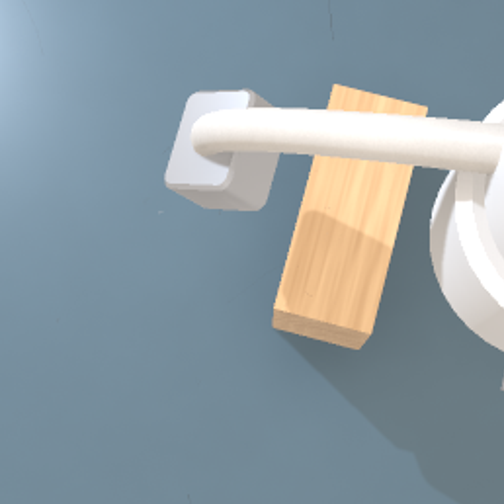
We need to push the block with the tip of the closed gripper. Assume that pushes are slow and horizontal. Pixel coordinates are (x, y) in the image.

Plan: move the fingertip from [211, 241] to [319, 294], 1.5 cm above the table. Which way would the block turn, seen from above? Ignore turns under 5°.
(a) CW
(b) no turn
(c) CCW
c
